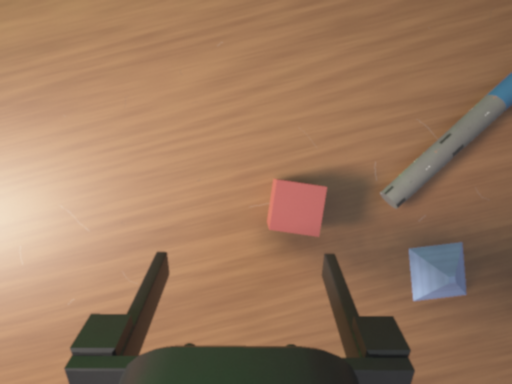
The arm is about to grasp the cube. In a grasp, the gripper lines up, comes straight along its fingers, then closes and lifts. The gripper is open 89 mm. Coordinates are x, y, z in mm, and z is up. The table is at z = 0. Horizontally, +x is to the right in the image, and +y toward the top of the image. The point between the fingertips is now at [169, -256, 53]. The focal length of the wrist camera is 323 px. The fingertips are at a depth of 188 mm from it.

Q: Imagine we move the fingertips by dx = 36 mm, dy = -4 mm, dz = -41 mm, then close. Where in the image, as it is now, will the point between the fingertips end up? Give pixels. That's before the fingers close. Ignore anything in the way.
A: [297, 251]

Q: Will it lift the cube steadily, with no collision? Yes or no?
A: No

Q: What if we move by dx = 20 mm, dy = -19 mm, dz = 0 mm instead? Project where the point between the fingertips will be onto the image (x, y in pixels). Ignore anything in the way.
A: [280, 295]

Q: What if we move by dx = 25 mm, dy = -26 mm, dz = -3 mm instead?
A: [288, 303]

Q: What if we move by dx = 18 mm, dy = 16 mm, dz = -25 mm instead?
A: [274, 227]

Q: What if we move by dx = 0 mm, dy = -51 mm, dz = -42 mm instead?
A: [247, 315]

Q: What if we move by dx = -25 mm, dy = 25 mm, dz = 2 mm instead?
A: [201, 220]

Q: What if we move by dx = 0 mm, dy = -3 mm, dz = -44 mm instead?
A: [247, 249]
